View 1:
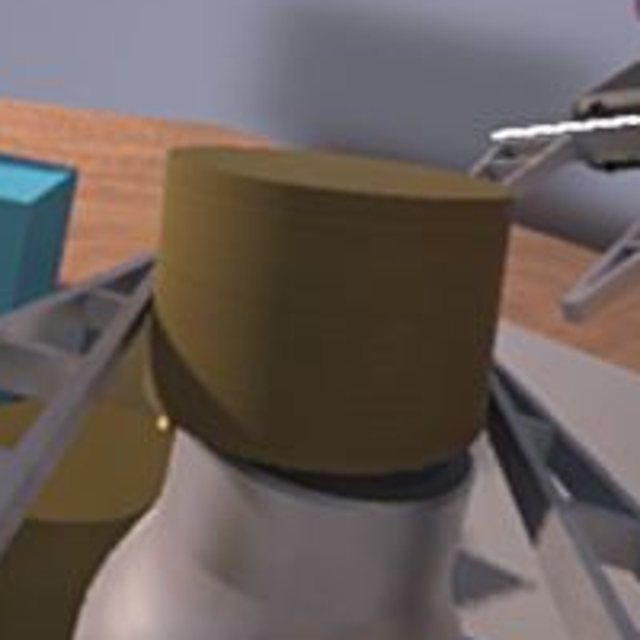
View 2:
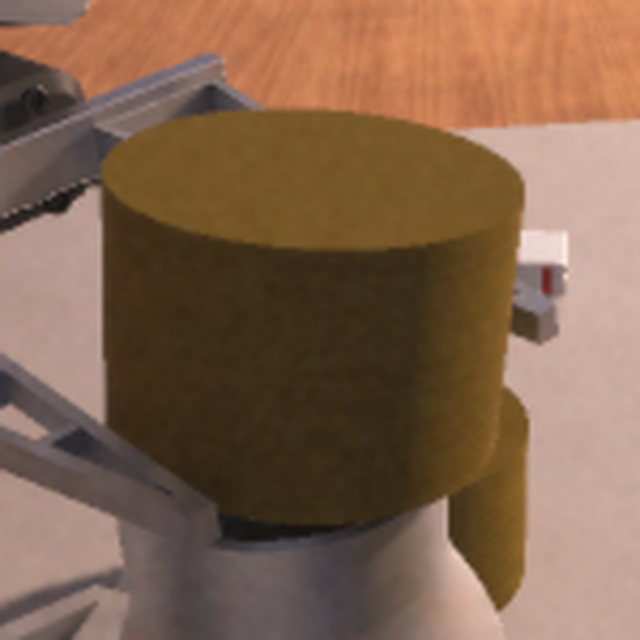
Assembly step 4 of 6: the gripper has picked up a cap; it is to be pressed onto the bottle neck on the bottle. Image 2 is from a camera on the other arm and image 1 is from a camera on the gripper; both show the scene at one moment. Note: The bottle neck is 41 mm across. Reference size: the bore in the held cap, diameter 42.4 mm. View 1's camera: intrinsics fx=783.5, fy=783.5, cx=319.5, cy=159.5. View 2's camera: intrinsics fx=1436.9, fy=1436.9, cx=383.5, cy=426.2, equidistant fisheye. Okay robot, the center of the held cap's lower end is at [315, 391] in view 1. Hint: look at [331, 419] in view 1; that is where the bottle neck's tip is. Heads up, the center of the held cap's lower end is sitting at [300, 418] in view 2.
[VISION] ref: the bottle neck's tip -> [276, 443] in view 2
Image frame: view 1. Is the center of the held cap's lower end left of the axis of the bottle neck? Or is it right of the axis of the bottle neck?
Left

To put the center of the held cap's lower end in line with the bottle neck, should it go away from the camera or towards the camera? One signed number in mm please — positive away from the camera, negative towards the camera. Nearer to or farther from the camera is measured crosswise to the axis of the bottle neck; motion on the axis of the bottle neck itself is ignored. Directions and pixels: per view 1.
-1.0
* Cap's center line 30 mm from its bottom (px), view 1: [339, 179]
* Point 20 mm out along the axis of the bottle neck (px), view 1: [364, 282]
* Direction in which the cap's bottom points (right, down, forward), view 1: [-0.11, 0.99, 0.09]
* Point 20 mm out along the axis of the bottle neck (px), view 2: [263, 295]
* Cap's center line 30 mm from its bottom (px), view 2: [313, 181]
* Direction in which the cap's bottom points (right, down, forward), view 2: [-0.07, 0.87, 0.49]
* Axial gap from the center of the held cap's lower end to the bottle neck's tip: 2.9 mm
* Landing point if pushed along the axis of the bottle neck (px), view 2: [302, 438]
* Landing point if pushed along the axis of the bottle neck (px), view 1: [310, 410]
